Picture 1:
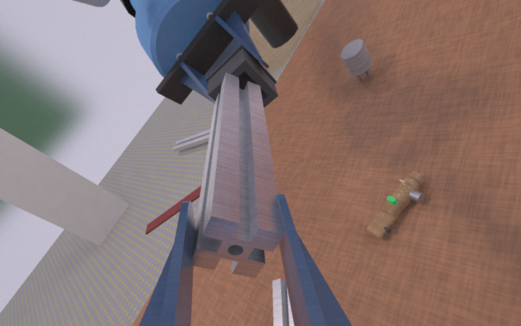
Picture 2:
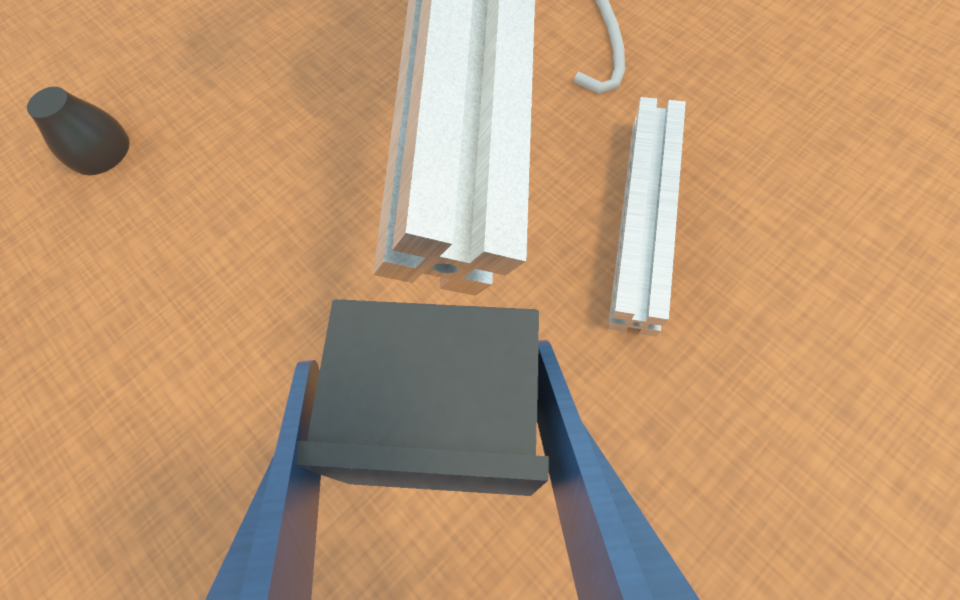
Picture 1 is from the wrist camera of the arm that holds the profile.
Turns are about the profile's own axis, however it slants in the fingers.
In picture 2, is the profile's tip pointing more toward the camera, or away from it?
Toward
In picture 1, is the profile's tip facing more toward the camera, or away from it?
Away
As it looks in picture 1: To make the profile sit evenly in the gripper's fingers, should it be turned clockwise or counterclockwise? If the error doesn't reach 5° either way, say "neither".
Counterclockwise
